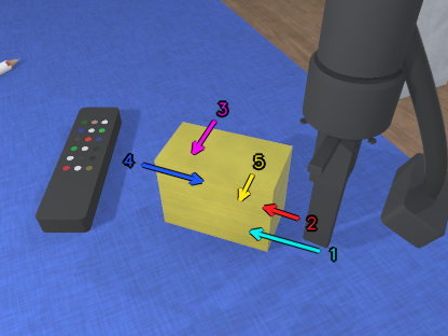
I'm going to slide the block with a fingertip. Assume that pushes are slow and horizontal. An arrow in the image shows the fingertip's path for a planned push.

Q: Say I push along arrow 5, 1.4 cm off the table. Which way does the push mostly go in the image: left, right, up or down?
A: down

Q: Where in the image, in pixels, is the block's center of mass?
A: (224, 186)

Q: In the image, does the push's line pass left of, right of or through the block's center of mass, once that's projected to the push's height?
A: Right of it

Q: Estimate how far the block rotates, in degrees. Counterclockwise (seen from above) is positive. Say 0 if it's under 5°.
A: -10
